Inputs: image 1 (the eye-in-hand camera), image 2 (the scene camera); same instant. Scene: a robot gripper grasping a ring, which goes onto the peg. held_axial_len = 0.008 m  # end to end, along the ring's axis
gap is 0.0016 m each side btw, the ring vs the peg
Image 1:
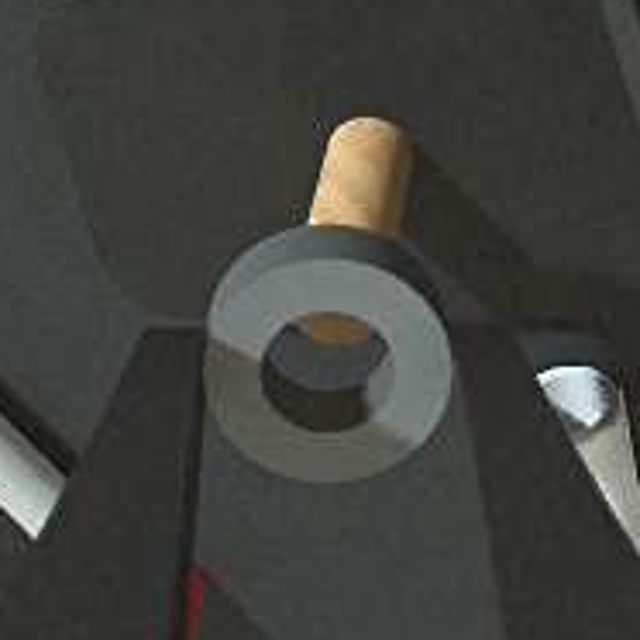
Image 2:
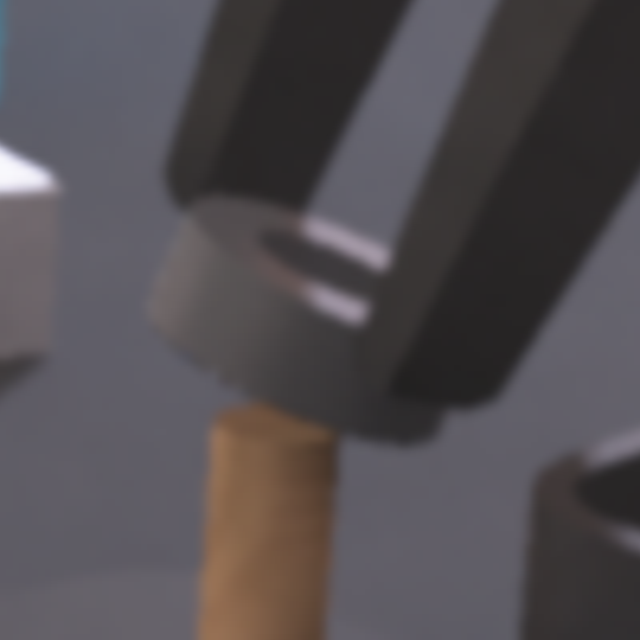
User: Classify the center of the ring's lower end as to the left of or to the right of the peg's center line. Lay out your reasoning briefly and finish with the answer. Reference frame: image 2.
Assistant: Leading end at (291, 371), peg at (277, 423)
Gap along the axis ≈ 3.9 mm
Pushed straight on, it lands at (287, 422)
Its miss has a component of 10.0 px right
Scale that way ≈ 14.03 px/mm
Offset = 10.0 / 14.03 = 0.7 mm
=> right

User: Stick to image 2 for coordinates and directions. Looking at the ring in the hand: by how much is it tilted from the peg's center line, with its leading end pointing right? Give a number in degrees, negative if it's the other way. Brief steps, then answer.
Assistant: Leading end at (291, 371)
10 mm back along its center line: (348, 247)
If it were straight, that would be at (301, 236)
The difference has a component of 48.0 px right
At about 14.2 px/mm, that's 48.0 / 14.2 = 3.4 mm
Its back end leans asin(3.4 / 10) = 20° that way, so its leading end points left
=> -20

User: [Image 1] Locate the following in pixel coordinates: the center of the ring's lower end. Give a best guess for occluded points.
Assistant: (326, 332)

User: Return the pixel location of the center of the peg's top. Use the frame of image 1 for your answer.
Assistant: (333, 310)

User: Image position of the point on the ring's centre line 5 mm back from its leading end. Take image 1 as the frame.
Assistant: (327, 356)

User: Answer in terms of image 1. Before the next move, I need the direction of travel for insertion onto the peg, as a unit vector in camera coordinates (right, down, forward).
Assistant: [0.17, -0.59, 0.79]

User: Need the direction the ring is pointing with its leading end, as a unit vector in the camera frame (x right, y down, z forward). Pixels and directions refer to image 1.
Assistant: [0.00, -0.34, 0.94]

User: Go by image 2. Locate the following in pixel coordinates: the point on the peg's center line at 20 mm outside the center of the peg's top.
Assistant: (297, 154)

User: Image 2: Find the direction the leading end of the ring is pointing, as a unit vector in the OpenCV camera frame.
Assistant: [-0.37, 0.87, 0.33]

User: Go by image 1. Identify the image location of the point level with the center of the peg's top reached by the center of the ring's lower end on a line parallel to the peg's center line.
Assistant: (333, 304)

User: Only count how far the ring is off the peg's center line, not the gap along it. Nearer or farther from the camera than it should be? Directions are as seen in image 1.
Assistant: nearer
